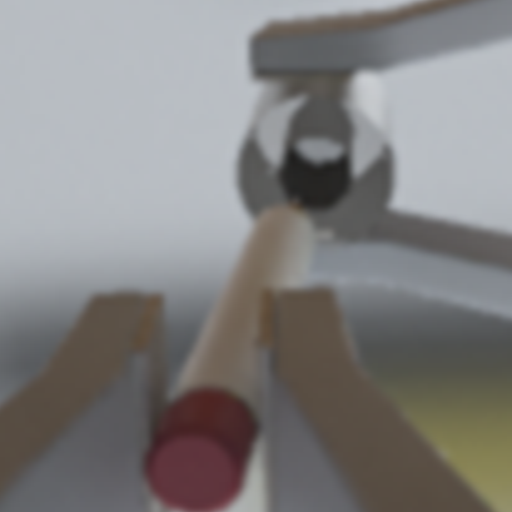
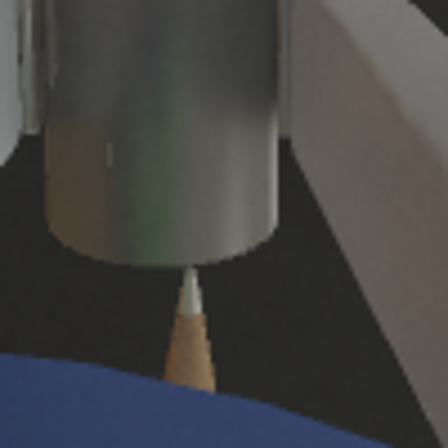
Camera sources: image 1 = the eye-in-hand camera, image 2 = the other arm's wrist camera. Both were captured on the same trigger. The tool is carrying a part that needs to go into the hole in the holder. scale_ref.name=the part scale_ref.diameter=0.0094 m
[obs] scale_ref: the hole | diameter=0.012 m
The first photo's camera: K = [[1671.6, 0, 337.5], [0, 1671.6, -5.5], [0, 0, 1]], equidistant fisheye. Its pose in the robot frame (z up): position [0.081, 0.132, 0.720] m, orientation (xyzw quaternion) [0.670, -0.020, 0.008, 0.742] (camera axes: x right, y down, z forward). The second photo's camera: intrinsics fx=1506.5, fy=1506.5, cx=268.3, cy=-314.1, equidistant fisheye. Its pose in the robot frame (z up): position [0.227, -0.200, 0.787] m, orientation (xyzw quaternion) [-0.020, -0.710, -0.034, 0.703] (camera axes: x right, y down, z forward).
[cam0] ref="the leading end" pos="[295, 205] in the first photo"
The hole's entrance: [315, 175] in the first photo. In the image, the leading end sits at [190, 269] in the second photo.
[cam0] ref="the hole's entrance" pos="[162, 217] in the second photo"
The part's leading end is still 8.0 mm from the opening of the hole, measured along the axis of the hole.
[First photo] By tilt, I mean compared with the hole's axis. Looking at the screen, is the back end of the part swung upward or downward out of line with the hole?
upward
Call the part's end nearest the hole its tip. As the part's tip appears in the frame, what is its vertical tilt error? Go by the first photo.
Tip tilted down
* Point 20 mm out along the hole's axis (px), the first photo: [312, 205]
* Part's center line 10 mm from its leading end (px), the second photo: [189, 341]
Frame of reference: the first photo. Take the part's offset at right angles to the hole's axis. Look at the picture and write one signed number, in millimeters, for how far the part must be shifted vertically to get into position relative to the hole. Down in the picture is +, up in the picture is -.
-3 mm
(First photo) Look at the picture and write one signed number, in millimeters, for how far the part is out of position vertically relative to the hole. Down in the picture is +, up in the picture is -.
+3 mm
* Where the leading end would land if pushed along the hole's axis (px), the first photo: [297, 192]
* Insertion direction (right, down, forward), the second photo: [0.00, -1.00, -0.08]
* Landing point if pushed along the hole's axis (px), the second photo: [189, 206]
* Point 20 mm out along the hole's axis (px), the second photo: [166, 369]
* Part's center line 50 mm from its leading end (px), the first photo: [263, 289]
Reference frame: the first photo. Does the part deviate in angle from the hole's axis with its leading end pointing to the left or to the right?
Right
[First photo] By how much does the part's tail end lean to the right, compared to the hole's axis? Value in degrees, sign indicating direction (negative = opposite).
-2.4
